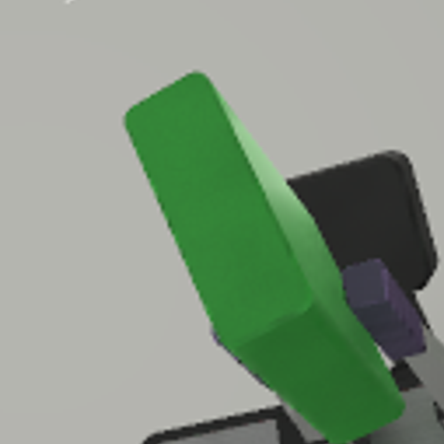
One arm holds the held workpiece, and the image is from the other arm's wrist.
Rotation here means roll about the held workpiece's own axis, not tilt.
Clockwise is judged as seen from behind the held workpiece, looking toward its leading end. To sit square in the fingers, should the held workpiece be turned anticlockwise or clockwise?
Anticlockwise
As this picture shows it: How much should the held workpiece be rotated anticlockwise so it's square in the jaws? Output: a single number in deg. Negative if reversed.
-15
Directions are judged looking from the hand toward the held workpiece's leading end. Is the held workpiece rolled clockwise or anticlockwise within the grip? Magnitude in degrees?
Clockwise, 15 deg
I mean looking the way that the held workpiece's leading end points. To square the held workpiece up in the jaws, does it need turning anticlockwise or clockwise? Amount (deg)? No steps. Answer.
Anticlockwise, 15 deg
